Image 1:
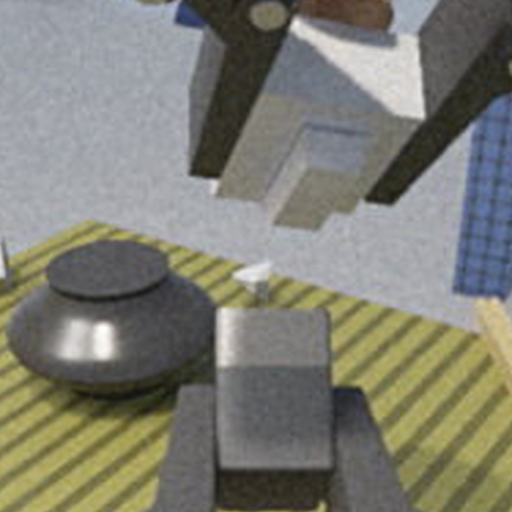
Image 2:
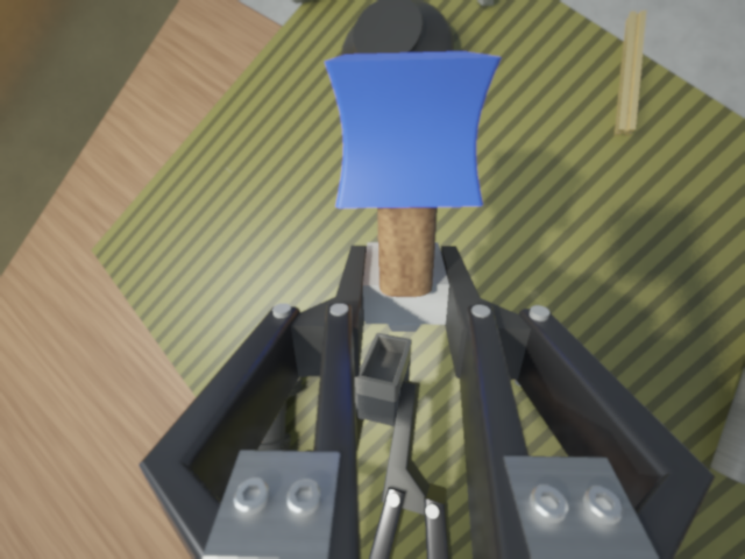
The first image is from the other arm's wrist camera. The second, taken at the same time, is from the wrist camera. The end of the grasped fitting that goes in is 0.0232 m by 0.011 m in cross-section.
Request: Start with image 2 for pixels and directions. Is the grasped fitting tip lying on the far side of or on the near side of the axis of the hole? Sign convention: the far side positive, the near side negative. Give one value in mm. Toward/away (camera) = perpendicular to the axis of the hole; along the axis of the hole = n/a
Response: -4.2
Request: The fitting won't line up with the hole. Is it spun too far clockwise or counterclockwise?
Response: It's spun 15° too far counterclockwise.
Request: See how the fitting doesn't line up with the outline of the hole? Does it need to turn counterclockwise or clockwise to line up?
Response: clockwise
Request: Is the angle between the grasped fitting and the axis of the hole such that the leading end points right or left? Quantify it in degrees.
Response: 1° right
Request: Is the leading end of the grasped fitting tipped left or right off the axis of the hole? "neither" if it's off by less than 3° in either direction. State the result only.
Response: neither
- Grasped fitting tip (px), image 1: [313, 201]
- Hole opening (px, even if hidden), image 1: [270, 346]
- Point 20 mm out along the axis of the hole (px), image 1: [268, 234]
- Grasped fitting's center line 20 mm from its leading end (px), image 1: [308, 98]
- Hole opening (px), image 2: [385, 357]
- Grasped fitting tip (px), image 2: [403, 315]
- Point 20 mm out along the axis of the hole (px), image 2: [386, 318]
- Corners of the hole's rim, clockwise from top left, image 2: [379, 335], [407, 341], [392, 381], [361, 375]
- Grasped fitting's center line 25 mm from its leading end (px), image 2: [404, 256]
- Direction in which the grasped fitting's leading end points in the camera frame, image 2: [0.02, 0.86, 0.52]
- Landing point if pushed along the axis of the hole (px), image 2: [401, 364]
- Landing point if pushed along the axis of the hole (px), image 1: [317, 340]
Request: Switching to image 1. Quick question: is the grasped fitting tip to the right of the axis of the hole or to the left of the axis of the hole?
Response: Right
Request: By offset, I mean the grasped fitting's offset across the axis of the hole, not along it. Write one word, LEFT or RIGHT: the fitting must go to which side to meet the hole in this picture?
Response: LEFT
